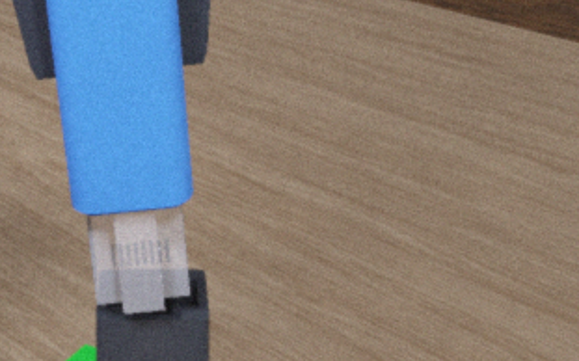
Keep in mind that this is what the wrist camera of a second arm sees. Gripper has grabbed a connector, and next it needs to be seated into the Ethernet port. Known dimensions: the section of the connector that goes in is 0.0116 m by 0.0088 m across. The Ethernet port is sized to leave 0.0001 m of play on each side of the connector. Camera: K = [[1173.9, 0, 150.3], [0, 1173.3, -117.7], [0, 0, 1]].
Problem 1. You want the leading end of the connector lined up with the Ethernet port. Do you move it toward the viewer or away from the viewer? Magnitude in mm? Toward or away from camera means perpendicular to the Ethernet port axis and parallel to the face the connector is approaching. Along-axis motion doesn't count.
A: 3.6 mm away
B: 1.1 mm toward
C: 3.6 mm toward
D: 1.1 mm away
A
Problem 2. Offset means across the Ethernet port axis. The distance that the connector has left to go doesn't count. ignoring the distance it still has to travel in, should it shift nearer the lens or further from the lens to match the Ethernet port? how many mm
further from the lens, 3.6 mm
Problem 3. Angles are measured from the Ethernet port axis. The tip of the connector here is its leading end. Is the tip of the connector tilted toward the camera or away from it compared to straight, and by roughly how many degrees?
Away from the camera, 11°
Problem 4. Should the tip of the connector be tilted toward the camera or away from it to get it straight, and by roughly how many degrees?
Toward the camera, 11°
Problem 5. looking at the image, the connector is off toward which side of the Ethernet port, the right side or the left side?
the left side
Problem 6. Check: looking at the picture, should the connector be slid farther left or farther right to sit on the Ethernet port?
Farther right
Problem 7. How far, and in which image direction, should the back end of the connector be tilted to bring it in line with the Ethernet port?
5° to the right
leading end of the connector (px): [142, 284]
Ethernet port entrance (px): [152, 293]
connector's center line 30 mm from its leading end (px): [120, 73]
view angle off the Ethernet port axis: 63°
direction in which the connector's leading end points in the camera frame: [0.09, 0.94, 0.33]
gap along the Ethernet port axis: 3.1 mm
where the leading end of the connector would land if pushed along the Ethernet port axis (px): [142, 307]
